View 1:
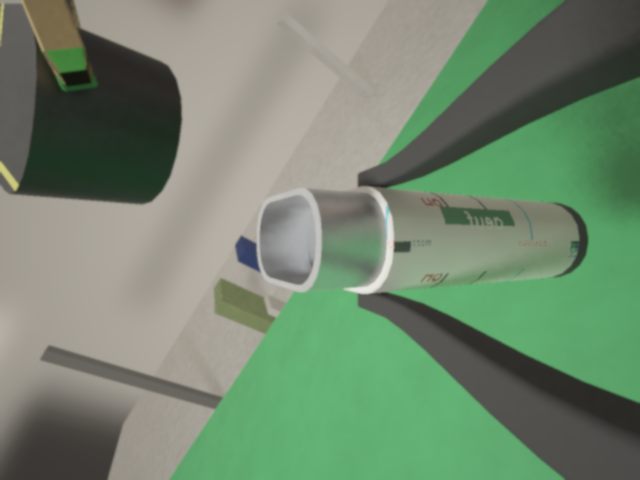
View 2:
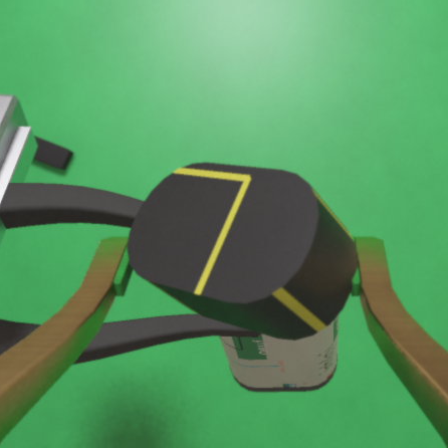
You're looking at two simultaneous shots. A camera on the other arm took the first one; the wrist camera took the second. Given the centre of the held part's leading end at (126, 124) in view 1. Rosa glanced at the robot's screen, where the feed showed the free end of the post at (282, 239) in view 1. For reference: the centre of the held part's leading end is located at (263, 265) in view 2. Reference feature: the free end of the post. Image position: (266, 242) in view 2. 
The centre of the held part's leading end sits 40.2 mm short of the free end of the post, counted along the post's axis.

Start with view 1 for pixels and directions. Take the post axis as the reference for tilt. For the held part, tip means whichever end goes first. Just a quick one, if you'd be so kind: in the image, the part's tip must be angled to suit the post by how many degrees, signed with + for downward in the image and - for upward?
-3°

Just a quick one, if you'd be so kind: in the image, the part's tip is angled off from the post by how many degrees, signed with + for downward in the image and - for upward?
+3°

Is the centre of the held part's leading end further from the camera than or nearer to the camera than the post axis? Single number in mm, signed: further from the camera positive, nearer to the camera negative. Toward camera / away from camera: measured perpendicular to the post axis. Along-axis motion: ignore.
7.2

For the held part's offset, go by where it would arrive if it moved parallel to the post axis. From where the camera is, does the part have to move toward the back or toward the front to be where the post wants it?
front

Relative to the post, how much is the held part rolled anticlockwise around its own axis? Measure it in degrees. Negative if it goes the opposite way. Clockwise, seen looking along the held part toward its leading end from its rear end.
-23

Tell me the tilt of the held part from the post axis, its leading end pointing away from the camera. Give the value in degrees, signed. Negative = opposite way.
23

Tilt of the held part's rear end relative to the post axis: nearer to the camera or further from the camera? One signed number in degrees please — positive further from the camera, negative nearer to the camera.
-23

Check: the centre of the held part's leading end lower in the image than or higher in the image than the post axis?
Higher

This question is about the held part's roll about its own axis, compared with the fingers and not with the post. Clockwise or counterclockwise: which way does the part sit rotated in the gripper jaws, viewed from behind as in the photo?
Clockwise

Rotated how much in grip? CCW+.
-22°

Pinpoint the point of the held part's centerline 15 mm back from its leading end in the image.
(52, 106)

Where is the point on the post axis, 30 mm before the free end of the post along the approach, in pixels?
(171, 239)

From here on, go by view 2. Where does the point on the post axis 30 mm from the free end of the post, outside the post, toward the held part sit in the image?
(258, 194)

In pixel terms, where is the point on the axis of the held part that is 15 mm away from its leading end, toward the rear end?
(234, 240)

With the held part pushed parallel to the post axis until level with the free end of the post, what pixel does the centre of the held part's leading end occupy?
(273, 325)

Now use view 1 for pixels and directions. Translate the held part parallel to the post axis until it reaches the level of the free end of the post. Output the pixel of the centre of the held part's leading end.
(278, 145)
